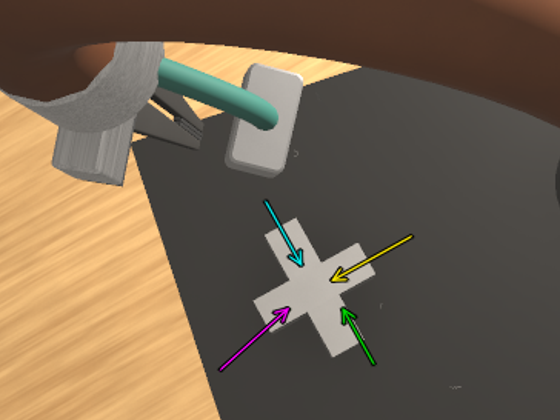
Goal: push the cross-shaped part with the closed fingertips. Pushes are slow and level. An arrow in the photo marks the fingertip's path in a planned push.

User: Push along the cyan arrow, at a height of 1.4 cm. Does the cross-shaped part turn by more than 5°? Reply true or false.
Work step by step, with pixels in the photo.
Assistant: The push goes from [265, 201] to [300, 264].
In the photo, it goes mostly down.
The center of mass is at [314, 289].
The push's line passes through the center of mass.
Pushing down, through the center of mass, slides it with almost no turn.
Answer: false
